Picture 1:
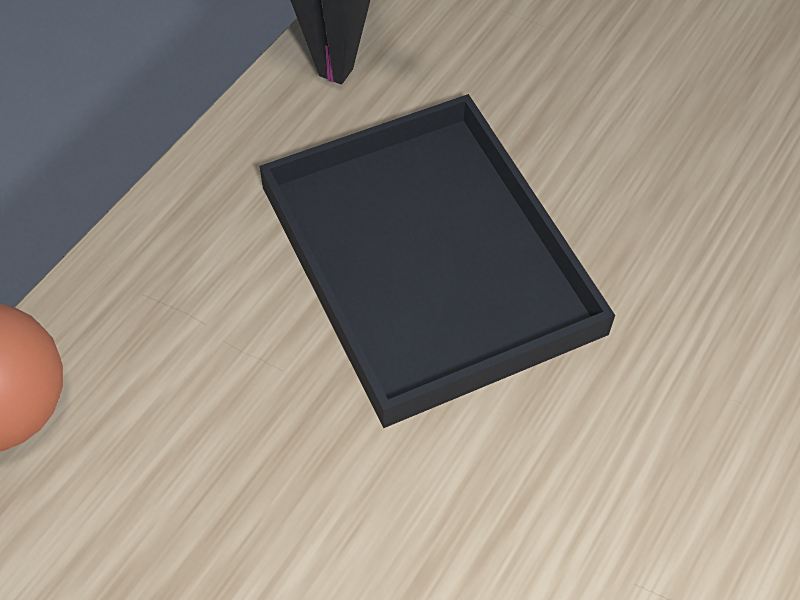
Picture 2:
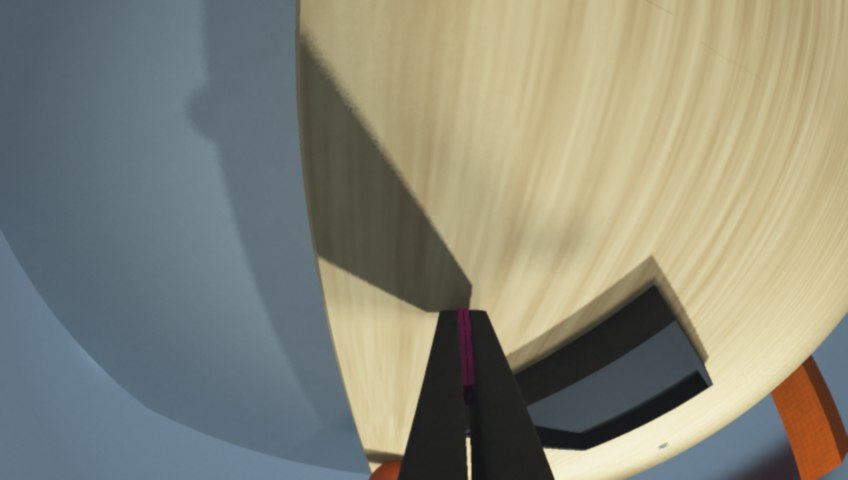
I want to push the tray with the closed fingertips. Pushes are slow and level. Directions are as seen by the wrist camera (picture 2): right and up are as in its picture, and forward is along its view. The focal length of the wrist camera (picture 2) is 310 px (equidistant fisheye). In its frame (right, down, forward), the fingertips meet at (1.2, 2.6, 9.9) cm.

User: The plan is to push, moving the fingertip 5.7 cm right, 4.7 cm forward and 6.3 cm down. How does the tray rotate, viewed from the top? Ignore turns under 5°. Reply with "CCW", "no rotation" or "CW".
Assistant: CCW

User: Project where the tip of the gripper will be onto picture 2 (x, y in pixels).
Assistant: (548, 402)
